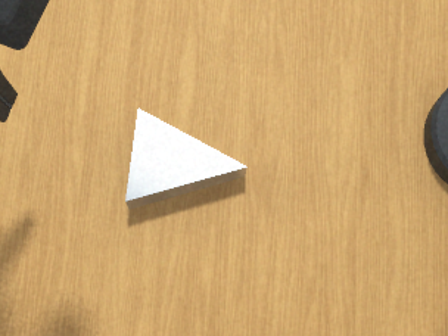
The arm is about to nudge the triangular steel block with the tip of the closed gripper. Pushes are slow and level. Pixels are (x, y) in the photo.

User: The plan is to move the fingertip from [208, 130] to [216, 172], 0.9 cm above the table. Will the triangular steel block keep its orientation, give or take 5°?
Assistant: No
